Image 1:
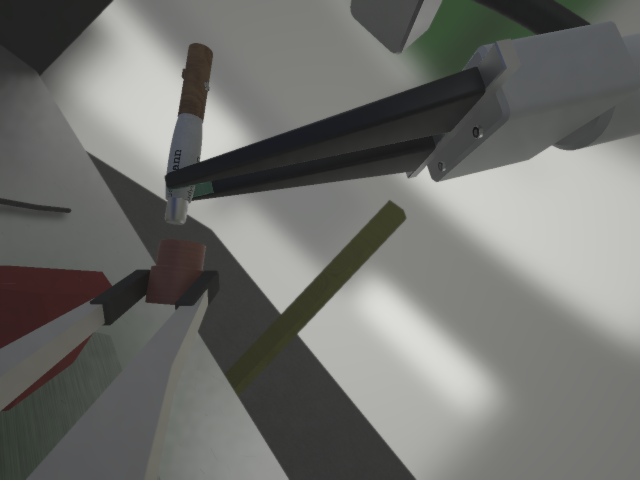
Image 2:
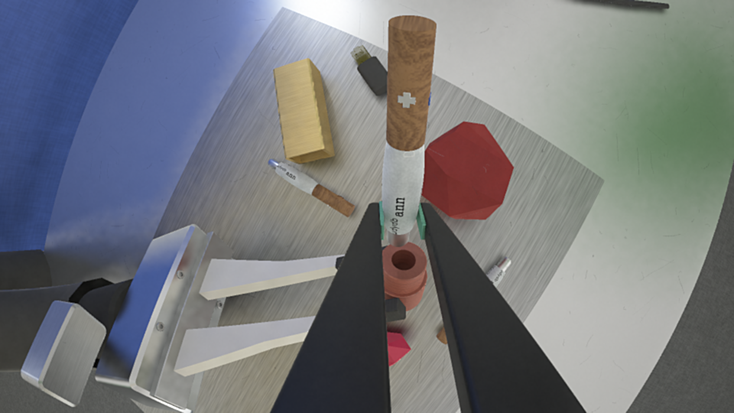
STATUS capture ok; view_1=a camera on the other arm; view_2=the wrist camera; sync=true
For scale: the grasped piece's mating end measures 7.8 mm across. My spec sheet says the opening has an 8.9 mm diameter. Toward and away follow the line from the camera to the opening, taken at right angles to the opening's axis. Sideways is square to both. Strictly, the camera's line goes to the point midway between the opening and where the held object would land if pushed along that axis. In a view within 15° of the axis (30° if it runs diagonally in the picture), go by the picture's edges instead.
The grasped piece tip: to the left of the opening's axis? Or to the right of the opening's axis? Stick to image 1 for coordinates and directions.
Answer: left
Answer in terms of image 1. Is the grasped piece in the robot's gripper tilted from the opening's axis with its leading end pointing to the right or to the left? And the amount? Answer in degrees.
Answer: right, 1°
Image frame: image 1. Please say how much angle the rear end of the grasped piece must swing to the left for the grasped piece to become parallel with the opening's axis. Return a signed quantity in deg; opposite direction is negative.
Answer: -1
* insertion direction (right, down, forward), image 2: [0.00, 0.65, 0.76]
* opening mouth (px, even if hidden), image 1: (183, 243)
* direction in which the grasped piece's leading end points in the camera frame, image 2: [0.02, 0.65, 0.76]
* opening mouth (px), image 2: (403, 259)
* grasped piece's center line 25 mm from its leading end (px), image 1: (183, 163)
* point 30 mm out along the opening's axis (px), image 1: (194, 172)
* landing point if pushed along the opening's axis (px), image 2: (396, 251)
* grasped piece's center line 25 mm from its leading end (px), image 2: (401, 190)
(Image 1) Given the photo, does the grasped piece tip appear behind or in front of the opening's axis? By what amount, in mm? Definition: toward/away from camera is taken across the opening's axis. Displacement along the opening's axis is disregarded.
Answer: in front, 1.2 mm
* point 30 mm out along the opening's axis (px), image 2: (412, 205)
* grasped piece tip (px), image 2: (397, 239)
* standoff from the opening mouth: 7.4 mm
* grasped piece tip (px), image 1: (174, 222)
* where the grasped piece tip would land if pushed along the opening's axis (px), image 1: (171, 241)
